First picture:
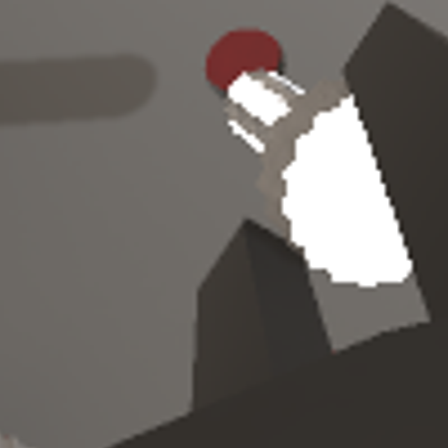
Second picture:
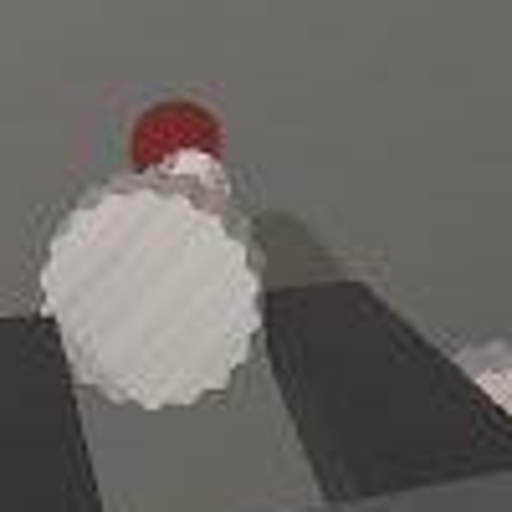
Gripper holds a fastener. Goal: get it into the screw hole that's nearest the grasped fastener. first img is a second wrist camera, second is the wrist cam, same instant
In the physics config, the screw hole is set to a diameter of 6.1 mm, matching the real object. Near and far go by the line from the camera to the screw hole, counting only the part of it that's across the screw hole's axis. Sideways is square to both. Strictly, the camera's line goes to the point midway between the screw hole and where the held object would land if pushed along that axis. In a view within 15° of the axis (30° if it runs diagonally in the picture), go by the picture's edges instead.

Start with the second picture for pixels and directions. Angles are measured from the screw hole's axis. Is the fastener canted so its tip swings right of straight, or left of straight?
Right

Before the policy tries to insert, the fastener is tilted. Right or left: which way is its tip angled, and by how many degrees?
Right, 12 degrees
